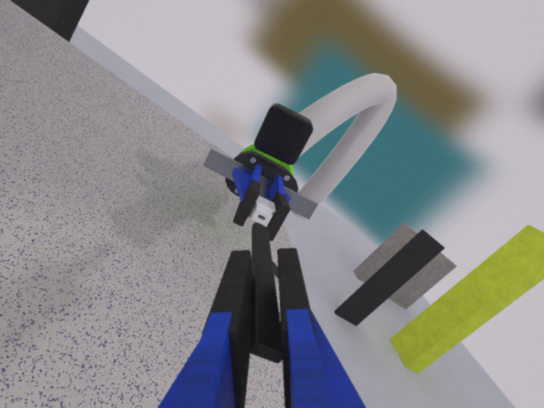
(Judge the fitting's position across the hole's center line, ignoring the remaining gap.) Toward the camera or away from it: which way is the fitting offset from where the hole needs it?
Away
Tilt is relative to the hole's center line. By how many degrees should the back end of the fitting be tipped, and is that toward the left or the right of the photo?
1.9°, toward the left.
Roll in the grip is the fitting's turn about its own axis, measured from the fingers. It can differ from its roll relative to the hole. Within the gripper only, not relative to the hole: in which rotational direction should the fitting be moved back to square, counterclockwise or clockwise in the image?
Counterclockwise
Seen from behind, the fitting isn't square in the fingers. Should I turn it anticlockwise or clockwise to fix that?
anticlockwise
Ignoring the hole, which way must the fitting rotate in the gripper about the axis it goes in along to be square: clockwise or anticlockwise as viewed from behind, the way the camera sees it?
anticlockwise
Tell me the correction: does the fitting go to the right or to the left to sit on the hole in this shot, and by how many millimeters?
To the right, 0.8 millimeters
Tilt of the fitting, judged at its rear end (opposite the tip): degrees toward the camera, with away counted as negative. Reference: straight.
-3.6°
